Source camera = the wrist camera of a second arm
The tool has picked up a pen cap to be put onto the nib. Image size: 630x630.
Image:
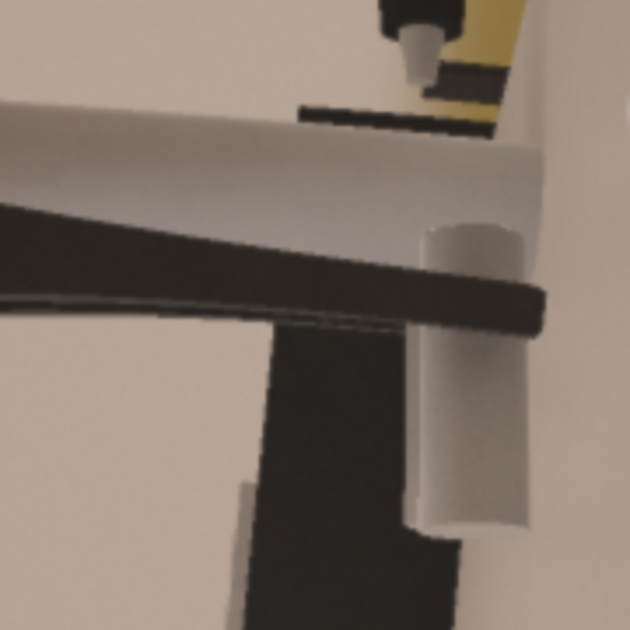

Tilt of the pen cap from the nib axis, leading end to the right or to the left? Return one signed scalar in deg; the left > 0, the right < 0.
1
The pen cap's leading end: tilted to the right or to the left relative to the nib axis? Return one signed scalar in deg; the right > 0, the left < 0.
-1
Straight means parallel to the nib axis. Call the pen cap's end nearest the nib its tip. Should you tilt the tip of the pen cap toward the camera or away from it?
toward
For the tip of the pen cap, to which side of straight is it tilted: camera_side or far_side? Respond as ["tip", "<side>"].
["tip", "far_side"]
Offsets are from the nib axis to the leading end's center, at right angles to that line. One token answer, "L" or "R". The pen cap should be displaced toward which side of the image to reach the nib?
L
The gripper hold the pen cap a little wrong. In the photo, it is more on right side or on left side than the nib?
Right side
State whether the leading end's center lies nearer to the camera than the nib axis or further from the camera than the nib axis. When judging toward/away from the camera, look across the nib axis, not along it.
Further
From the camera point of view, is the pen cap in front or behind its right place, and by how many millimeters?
Behind, 33.6 mm
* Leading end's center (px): (472, 241)
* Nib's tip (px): (420, 82)
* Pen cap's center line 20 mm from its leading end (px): (474, 369)
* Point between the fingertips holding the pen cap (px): (534, 319)
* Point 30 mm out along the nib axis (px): (416, 317)
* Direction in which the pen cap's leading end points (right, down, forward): [0.02, -0.97, 0.23]
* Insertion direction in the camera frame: [0.03, -1.00, 0.03]
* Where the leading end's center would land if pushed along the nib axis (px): (474, 146)
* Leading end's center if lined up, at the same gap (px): (418, 195)
